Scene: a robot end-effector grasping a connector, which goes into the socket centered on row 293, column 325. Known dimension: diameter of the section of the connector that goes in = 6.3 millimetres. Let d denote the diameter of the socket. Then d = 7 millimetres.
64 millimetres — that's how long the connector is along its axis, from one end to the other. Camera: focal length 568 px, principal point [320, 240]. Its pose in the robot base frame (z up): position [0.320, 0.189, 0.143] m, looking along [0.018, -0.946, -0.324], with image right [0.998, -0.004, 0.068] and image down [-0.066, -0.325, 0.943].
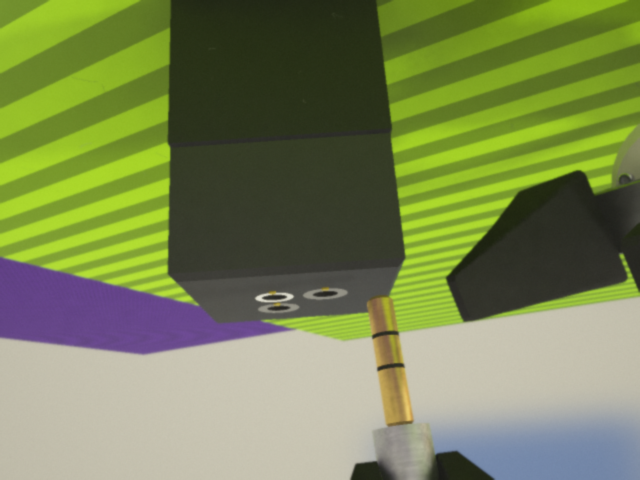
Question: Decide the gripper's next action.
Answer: Tilt the connector's rear end 3.1° to the left and 4.0° further from the camera, pivoting on its tip. Shift the connector 13.6 mm to the left and 16.0 mm further from the camera. Then guide it straight in.
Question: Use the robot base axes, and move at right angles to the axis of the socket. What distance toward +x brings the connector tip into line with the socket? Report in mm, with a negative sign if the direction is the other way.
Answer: -12.5
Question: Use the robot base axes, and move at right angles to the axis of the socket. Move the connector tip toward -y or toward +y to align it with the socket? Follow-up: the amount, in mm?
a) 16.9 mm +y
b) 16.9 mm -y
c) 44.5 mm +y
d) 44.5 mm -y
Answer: b
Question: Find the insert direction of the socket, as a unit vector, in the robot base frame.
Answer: [0.00, 0.00, -1.00]
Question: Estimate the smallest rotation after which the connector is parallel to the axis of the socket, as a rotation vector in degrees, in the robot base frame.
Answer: [4, -3, 0]
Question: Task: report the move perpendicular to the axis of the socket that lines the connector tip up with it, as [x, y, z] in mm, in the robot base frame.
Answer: [-12.5, -16.9, 0.0]
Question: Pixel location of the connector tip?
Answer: [379, 297]
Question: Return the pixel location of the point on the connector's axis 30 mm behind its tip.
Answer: [400, 427]
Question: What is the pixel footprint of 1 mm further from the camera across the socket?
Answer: 0.9
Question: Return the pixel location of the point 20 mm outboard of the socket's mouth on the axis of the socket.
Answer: [330, 368]
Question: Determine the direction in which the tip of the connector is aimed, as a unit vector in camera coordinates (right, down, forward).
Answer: [-0.12, -0.91, 0.39]
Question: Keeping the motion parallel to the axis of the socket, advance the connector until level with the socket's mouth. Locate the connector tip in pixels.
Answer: [376, 274]
